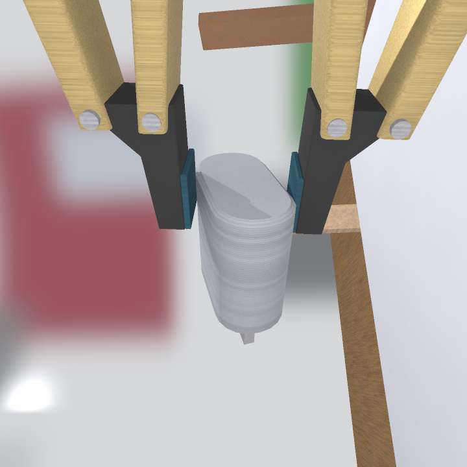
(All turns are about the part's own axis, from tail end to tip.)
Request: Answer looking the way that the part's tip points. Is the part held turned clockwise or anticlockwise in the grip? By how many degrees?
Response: anticlockwise, 18 degrees

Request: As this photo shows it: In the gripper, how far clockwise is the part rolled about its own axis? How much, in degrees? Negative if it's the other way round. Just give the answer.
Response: -18

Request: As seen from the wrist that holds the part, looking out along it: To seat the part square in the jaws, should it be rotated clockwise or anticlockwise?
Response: clockwise

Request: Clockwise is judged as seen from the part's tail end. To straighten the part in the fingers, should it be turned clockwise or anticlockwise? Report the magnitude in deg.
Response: clockwise, 18 degrees

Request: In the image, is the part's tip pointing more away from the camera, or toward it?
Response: away
